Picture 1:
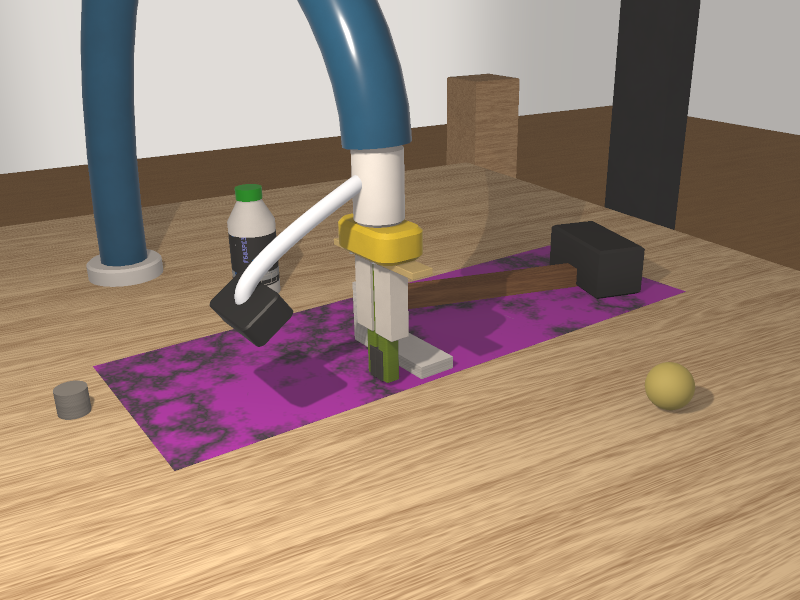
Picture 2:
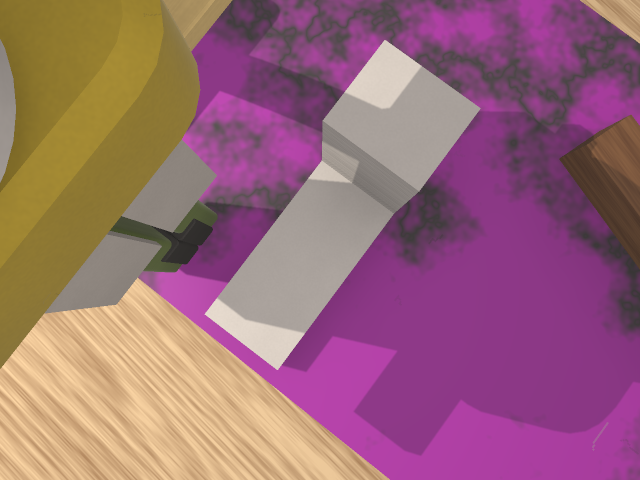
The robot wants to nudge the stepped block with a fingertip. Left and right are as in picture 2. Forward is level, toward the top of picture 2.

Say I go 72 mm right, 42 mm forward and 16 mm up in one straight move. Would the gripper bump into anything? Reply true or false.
true
